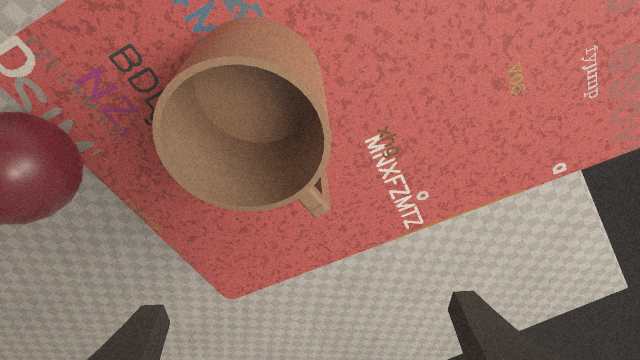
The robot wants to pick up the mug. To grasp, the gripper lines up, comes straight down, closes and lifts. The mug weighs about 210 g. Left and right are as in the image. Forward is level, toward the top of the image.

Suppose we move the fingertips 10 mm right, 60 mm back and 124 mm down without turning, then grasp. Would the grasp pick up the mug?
No.
